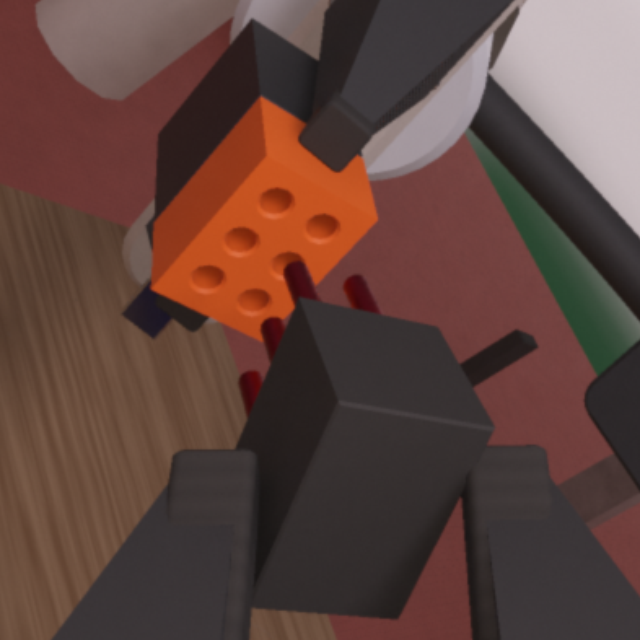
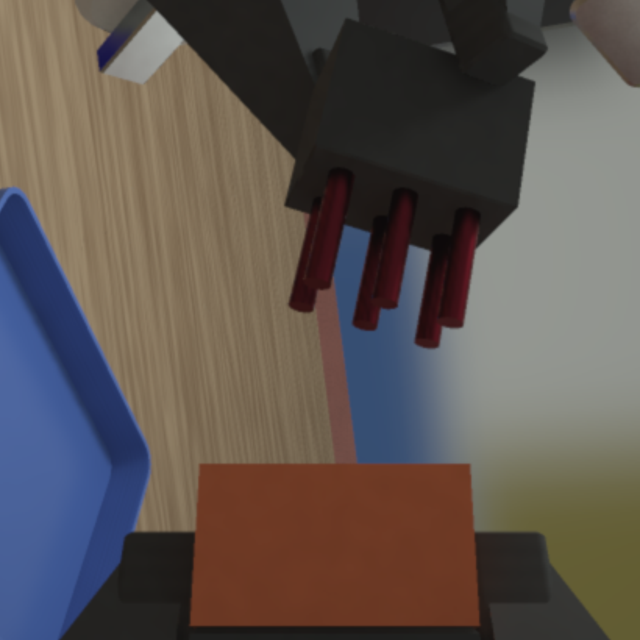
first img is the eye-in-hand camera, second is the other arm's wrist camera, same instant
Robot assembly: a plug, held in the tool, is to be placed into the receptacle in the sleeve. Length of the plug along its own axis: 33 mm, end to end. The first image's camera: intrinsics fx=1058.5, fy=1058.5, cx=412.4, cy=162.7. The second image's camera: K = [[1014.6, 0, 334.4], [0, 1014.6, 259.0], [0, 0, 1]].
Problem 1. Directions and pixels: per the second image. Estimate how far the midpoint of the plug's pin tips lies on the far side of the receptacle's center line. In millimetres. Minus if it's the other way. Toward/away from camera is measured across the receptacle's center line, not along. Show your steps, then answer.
The second image: tip at [374, 315], receptacle at [334, 485]
The first image: tip at [302, 333], receptacle at [264, 254]
Let g be the gap along the axis, d the offset away from the second image's camera, and s the offset to the right in the second image
s ≈ 4.6 mm
In the second image it looks 19.4 mm out along the axis: 0.98 g - 0.22 d = 19.4
In the first image it looks 3.8 mm across the axis (right is positive): -0.75 d + 0.66 s = 3.8
Solving: g = 19.6 mm, d = -1.0 mm
Final answer: -1.0
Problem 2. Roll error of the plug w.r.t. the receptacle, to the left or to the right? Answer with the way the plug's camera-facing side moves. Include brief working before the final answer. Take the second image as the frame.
Across its tip, its midline runs from [299, 293] to [446, 336]
Matched to the receptacle, that would run from [297, 300] to [451, 329]
So it's rolled about 15° to the right
Final answer: Right
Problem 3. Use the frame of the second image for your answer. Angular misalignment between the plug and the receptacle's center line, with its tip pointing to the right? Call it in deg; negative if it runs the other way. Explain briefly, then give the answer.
Tip at [374, 315]
30 mm back along its center line: [416, 103]
If it were straight, that would be at [370, 99]
The difference has a component of 45.7 px to the right
At about 7.75 px/mm, that's 45.7 / 7.75 = 5.9 mm
Its back end leans asin(5.9 / 30) = 11° that way, so its tip points to the left
Final answer: -11
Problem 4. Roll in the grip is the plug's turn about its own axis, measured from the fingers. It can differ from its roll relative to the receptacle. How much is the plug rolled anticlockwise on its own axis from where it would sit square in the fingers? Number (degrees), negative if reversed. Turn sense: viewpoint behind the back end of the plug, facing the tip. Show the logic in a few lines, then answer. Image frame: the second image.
Across its tip, its midline runs from [299, 293] to [446, 336]
Square in the fingers, that would run from [312, 284] to [431, 343]
So it's rolled about 23° clockwise
Final answer: -23
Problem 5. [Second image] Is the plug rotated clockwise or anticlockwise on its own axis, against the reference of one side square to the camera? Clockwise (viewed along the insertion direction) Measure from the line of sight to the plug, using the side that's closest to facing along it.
Anticlockwise
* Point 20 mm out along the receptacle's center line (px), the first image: [273, 354]
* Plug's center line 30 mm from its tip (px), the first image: [363, 498]
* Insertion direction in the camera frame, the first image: [-0.17, -0.56, 0.81]
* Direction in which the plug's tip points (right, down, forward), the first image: [-0.29, -0.41, 0.86]
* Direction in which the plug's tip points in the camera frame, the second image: [-0.20, 0.88, -0.42]
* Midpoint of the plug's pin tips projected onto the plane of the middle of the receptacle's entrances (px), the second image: [377, 483]
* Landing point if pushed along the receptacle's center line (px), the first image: [290, 236]
